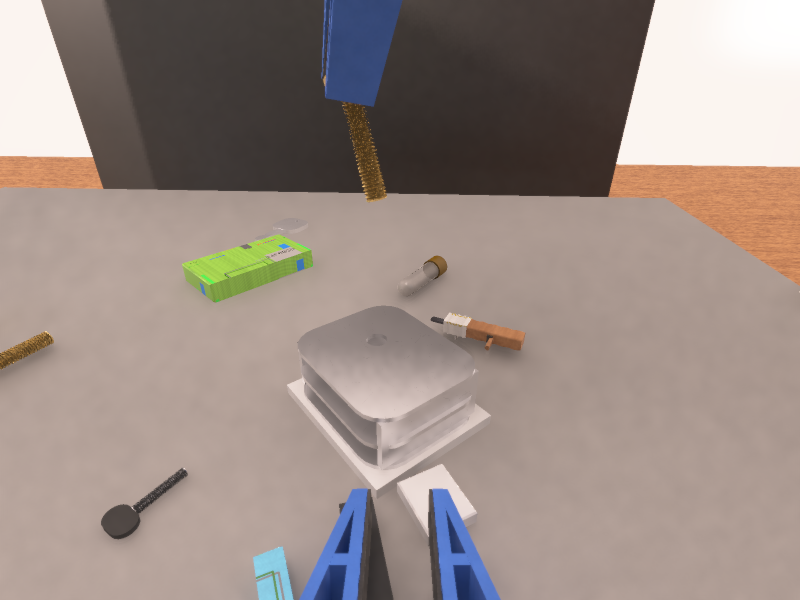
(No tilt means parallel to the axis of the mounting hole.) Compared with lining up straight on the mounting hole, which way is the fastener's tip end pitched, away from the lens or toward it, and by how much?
Toward the lens, 8°
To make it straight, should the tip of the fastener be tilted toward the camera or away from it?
The tip should be tilted 8° away from the camera.
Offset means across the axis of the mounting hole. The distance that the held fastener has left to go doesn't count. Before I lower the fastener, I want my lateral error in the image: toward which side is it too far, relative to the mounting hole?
The right.
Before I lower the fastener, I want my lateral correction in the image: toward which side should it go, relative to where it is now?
The left.
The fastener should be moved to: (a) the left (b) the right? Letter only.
a
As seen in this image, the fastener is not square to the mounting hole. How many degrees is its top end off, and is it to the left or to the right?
13 degrees, to the left
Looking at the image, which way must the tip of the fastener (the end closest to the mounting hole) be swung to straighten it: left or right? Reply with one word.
left
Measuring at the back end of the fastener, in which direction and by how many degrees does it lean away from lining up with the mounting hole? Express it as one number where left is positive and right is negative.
+13°
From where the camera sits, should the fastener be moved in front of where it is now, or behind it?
behind
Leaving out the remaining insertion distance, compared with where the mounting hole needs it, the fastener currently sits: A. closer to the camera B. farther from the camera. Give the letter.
A
